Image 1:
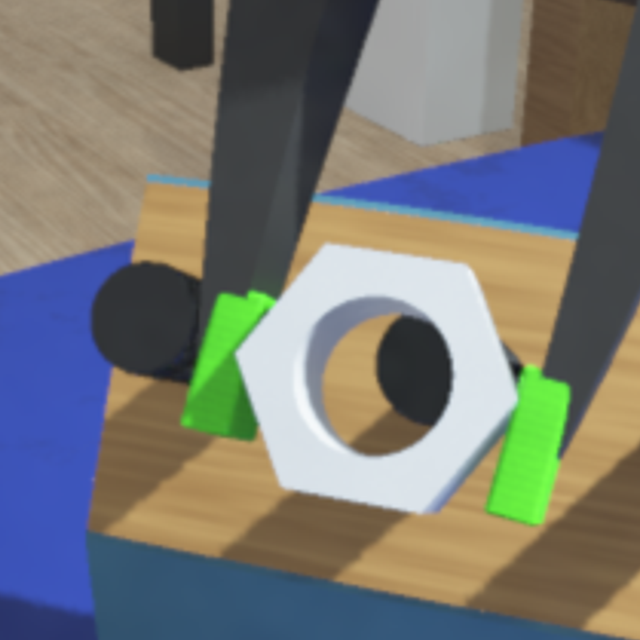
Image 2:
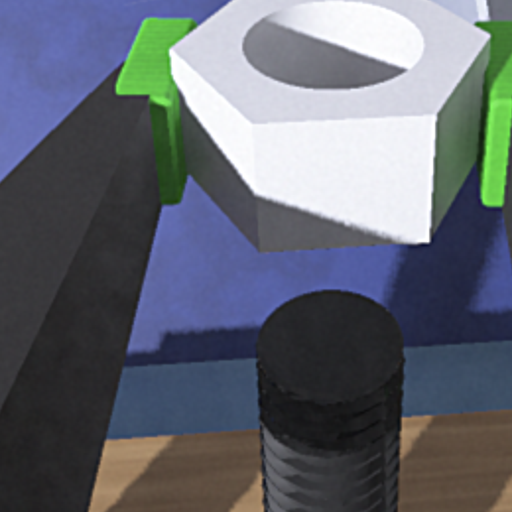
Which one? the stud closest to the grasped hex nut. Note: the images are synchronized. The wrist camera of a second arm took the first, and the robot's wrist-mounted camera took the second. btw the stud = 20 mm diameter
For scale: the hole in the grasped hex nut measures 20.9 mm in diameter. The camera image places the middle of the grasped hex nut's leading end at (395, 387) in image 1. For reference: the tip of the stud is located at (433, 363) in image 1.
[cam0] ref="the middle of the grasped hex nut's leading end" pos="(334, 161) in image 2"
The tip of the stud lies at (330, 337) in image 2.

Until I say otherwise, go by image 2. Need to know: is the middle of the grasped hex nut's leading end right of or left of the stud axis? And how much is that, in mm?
0.5 mm right
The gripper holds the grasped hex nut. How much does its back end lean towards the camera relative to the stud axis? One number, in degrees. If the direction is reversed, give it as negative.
2.0
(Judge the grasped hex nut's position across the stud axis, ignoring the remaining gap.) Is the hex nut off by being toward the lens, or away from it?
Away from the lens, 5.4 mm.
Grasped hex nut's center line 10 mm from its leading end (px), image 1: (382, 381)
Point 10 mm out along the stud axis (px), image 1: (423, 359)
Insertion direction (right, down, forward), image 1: [0.19, -0.03, 0.98]
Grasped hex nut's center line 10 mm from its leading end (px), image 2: (333, 93)
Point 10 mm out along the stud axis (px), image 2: (330, 278)
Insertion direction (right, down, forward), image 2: [-0.02, 0.89, 0.45]
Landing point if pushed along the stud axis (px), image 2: (334, 308)
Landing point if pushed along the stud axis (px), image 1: (422, 396)
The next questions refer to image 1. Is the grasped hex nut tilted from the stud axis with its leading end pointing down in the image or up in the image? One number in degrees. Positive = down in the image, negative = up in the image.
1.8
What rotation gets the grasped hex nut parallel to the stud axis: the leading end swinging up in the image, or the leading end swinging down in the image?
Up
